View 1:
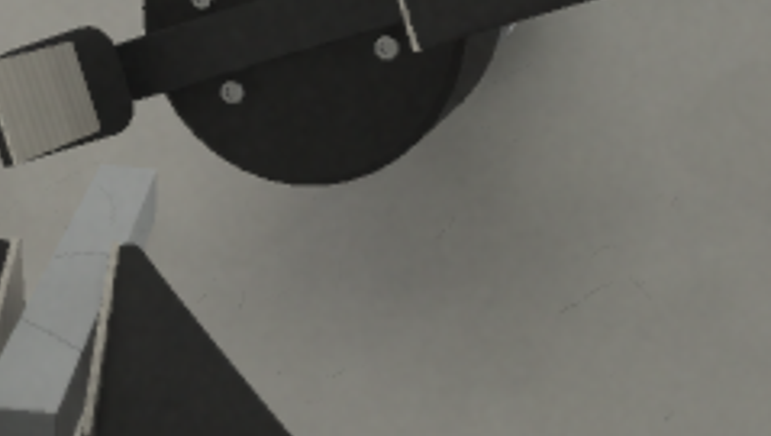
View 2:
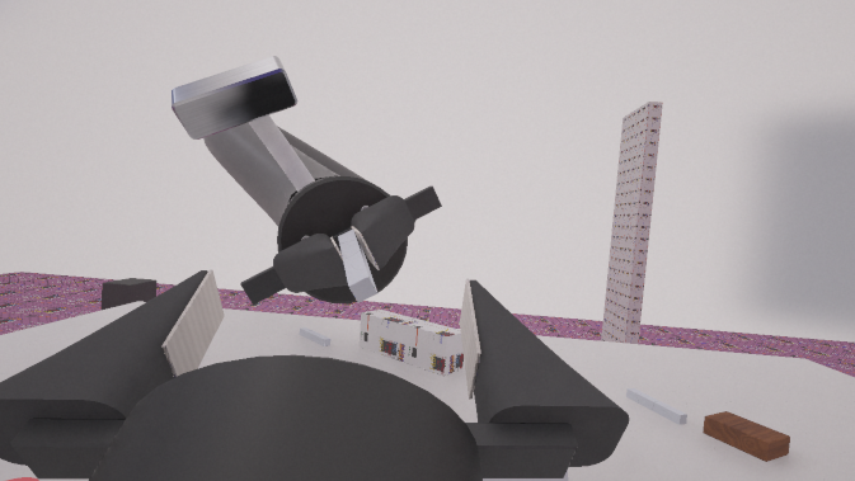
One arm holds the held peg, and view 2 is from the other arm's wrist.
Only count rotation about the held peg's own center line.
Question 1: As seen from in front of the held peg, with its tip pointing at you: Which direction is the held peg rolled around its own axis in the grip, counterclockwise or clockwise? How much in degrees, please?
1° counterclockwise

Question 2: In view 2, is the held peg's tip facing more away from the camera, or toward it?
Toward
